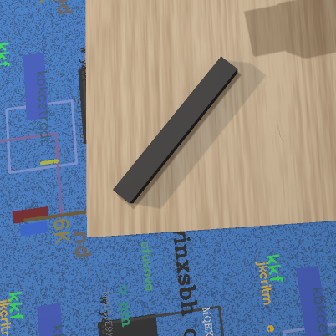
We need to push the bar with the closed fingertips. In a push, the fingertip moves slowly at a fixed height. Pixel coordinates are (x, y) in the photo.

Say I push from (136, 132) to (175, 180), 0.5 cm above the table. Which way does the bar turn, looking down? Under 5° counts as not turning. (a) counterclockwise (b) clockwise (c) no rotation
a
